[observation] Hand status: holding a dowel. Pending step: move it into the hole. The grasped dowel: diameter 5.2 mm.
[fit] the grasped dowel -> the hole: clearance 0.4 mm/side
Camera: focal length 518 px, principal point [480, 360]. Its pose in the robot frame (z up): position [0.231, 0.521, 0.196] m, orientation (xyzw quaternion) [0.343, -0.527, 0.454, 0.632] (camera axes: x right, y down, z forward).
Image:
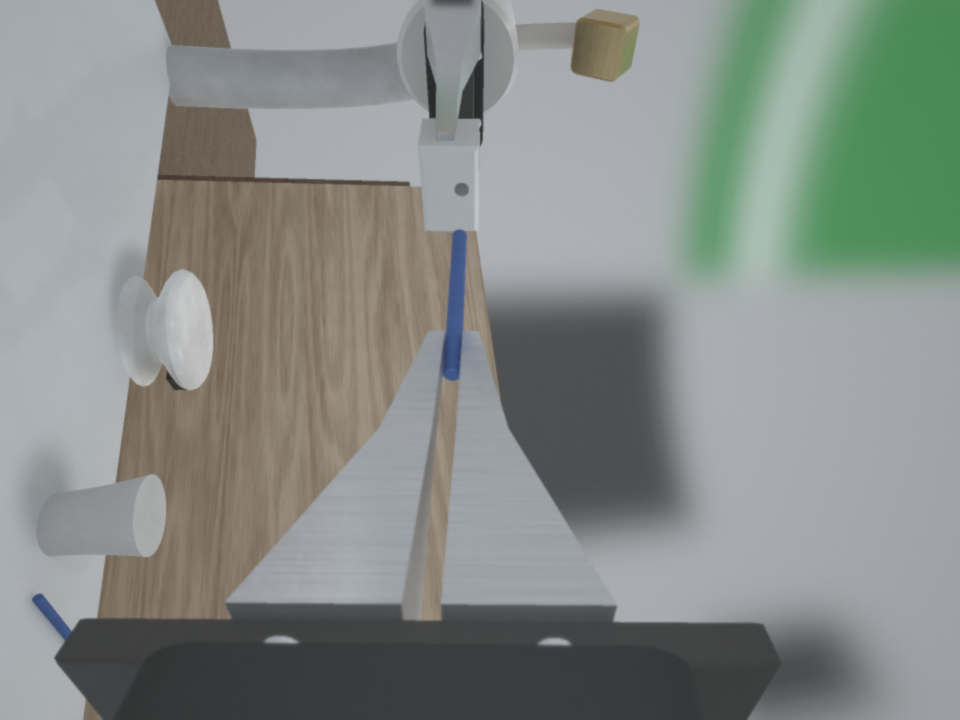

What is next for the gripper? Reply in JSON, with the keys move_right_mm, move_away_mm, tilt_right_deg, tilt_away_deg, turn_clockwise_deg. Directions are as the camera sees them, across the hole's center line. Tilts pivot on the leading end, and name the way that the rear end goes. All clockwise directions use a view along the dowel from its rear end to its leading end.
{"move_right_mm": -0.1, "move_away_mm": -0.4, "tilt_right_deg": 0, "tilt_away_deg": 0, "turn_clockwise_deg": 0}

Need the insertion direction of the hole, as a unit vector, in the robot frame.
[0.47, -0.87, 0.18]

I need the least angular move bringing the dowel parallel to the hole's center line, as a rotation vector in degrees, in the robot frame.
[0, 0, 0]

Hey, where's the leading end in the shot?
[459, 234]

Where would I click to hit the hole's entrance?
[461, 189]

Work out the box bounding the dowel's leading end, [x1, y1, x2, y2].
[452, 228, 466, 240]

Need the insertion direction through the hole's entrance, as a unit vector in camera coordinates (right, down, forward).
[0.00, -0.75, 0.66]

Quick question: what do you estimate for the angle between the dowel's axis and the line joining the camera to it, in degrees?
35°

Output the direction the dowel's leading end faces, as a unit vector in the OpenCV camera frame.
[0.01, -0.75, 0.66]

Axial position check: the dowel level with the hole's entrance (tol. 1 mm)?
no

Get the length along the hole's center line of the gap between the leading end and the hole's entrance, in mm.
30 mm

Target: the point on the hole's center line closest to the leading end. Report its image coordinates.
[459, 233]

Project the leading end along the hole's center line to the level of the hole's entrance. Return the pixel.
[461, 190]
